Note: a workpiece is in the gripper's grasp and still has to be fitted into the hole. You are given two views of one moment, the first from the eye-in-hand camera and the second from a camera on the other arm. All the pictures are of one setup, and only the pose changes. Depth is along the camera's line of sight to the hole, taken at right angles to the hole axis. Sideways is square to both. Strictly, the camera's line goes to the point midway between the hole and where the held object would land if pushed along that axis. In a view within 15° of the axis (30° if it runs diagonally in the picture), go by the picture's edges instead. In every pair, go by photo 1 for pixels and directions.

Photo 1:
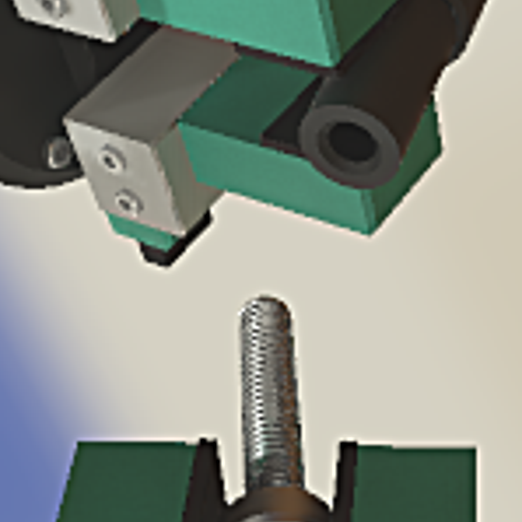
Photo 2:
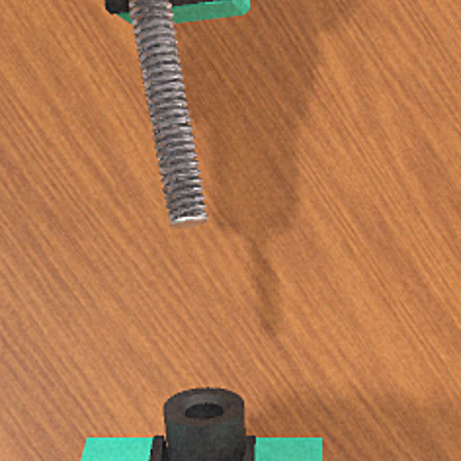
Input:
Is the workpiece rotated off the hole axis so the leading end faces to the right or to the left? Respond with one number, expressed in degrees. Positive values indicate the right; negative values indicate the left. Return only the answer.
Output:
-16
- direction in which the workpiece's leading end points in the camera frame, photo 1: [-0.13, -0.64, 0.76]

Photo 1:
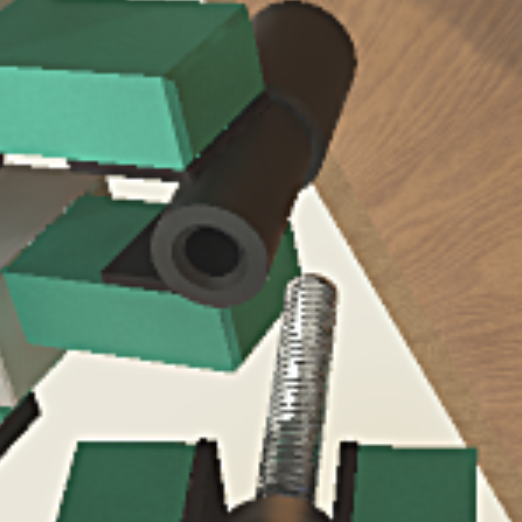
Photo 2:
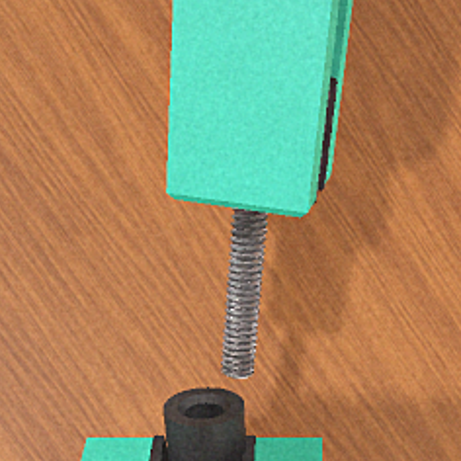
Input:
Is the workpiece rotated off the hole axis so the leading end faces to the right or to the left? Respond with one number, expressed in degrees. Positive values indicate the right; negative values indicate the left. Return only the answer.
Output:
-7
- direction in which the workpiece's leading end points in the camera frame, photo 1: [0.02, -0.72, 0.69]
